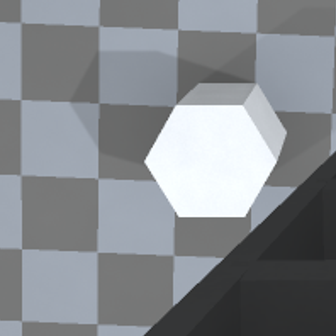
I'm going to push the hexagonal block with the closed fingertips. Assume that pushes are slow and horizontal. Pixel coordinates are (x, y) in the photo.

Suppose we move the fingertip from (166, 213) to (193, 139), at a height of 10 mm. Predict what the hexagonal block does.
It slides, and turns clockwise by about 20° (seen from above).
